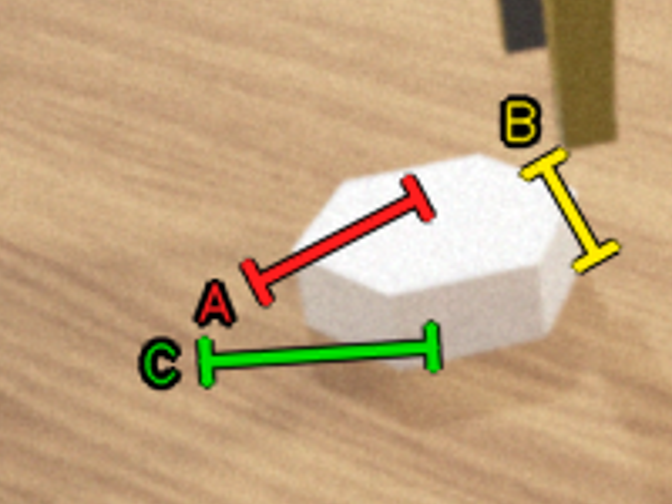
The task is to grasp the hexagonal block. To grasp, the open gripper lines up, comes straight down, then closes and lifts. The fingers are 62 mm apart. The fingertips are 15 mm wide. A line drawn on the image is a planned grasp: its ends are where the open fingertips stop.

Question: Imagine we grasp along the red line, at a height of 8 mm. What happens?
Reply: It slips out as the fingers close.
